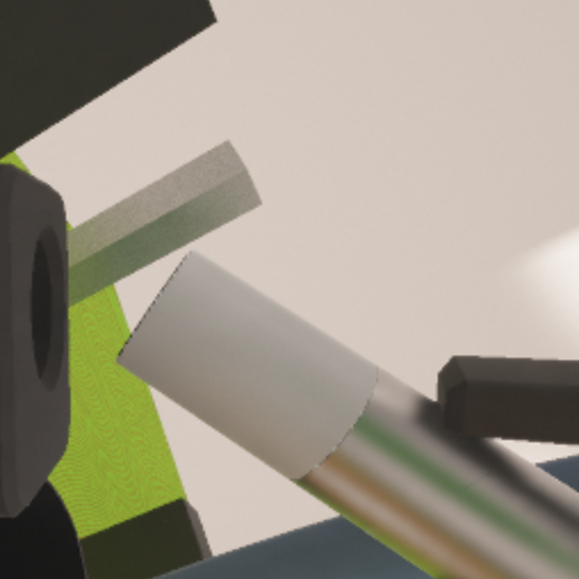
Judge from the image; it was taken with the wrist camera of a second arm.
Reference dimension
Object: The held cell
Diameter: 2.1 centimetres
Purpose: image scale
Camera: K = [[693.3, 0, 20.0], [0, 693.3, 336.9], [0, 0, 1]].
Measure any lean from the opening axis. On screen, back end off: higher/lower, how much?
Lower, 34°
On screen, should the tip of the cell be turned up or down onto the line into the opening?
down
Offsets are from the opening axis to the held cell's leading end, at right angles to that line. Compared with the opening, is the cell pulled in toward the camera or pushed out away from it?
Pushed out
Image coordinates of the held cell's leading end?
[152, 305]
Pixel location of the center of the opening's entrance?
[50, 308]
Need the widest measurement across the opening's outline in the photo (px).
142 px
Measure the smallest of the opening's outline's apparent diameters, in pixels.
29 px
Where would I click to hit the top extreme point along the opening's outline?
[49, 237]
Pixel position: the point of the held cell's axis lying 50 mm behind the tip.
[446, 498]
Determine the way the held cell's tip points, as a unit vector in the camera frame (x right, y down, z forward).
[-0.81, -0.56, 0.15]
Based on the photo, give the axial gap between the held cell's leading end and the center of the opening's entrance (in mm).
15 mm
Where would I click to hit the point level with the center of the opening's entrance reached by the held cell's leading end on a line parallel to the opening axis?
[55, 306]
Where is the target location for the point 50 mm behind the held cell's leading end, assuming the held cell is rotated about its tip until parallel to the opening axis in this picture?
[524, 301]
